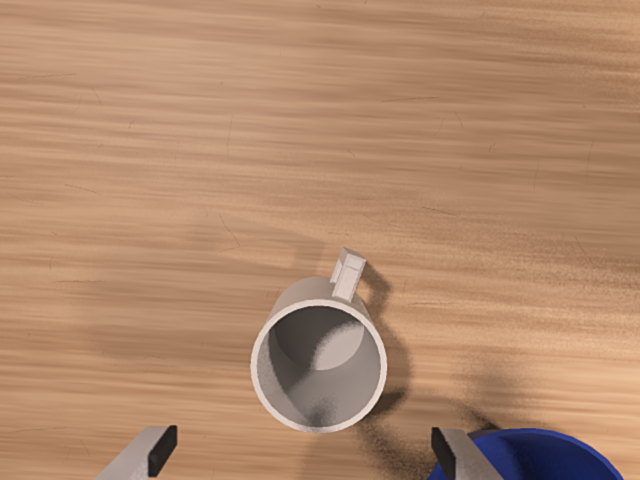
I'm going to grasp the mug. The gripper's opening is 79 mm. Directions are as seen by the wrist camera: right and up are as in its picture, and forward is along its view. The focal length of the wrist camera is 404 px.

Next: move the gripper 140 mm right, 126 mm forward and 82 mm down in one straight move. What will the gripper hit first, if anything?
Nothing

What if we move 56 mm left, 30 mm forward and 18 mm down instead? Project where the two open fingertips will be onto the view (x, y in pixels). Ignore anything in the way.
[60, 444] and [265, 445]

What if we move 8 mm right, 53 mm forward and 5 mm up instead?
[237, 365] and [415, 366]

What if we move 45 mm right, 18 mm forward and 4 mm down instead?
[321, 421] and [543, 423]

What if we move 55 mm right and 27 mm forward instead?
[348, 399] and [556, 401]
